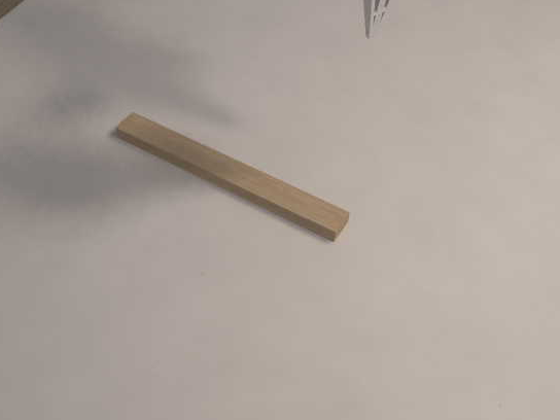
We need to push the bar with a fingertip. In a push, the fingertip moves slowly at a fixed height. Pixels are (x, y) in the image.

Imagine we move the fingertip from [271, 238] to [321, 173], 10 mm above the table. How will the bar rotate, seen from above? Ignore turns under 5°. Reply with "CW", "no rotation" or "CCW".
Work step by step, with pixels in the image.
In the image, it goes mostly up.
The center of mass is at [226, 172].
The push's line passes right of the center of mass.
Pushing up, right of the center of mass, turns it counterclockwise.
Answer: CCW
